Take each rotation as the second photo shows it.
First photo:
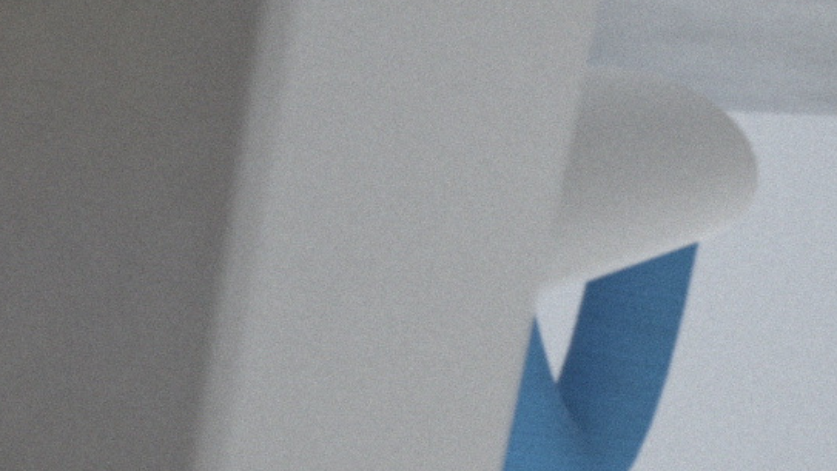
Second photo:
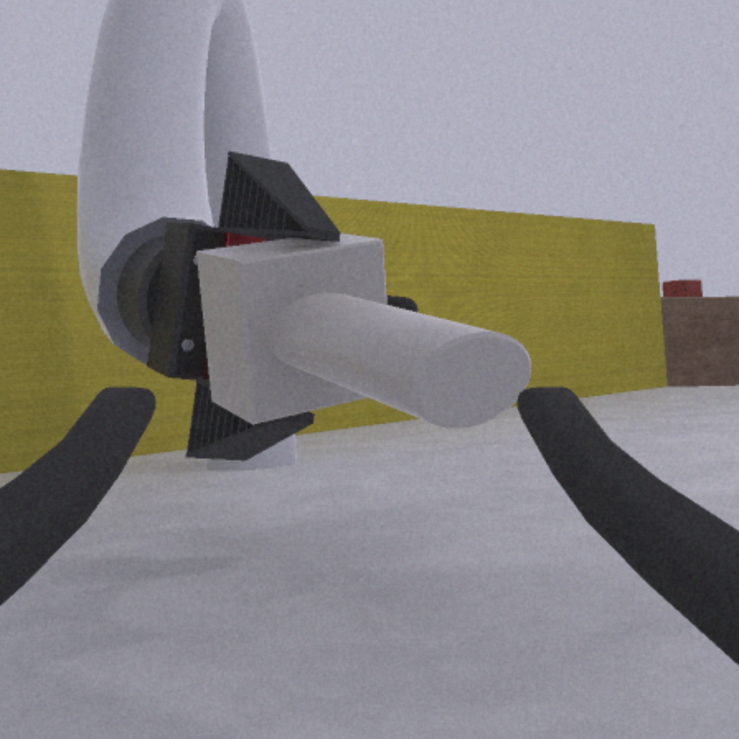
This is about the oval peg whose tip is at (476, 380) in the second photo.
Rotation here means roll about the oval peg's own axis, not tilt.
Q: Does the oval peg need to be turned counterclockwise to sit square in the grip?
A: No
